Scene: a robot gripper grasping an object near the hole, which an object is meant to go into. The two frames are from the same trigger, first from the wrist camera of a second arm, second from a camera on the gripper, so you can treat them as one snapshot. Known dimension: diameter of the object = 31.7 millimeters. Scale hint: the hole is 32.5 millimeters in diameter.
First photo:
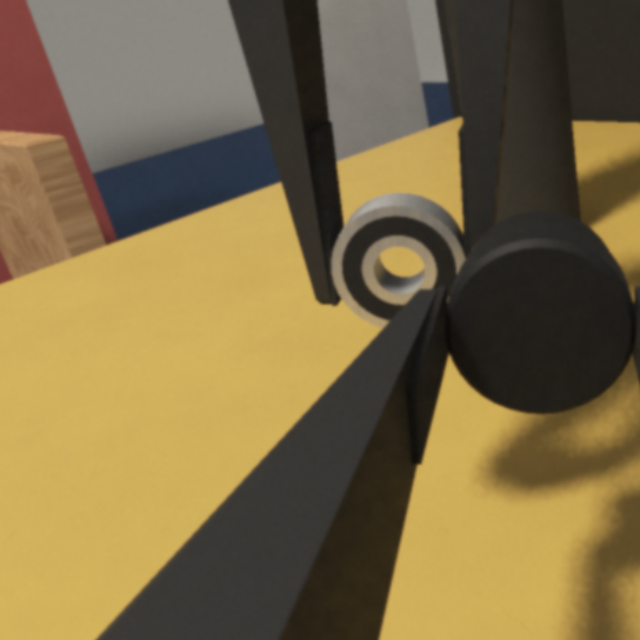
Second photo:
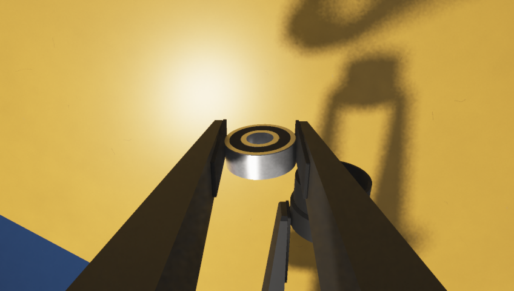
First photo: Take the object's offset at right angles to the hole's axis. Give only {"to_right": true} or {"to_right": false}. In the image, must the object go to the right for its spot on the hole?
{"to_right": true}
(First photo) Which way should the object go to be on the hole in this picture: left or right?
right
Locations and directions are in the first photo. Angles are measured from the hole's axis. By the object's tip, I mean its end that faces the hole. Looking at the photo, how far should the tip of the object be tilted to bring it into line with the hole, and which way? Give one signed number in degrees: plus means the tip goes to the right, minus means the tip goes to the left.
-4°
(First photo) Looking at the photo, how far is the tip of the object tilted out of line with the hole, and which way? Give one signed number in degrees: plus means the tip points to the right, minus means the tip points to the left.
4°
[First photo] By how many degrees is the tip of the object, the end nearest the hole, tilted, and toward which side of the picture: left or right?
4° to the right
